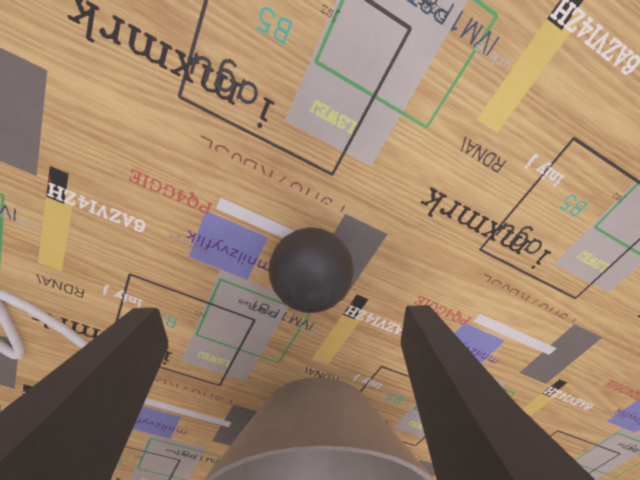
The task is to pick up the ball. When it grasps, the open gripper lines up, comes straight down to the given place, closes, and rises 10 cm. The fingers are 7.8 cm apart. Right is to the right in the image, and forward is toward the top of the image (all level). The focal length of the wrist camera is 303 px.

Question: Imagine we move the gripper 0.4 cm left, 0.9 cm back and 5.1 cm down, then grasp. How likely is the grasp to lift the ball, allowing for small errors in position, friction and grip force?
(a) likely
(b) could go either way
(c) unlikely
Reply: c

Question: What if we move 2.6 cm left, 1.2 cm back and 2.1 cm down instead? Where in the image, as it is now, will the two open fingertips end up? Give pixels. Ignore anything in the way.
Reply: [130, 313] and [323, 311]

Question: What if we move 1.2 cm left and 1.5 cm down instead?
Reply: [148, 297] and [359, 295]
